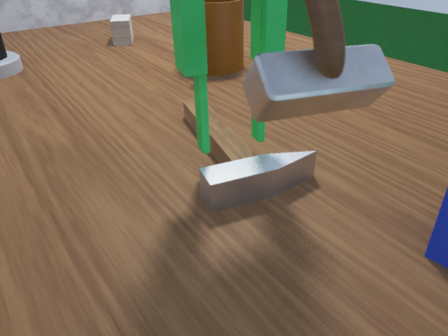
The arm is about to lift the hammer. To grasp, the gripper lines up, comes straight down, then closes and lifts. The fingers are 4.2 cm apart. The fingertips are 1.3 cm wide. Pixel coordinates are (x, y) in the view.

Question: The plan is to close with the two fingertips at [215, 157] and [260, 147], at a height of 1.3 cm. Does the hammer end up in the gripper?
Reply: Yes.
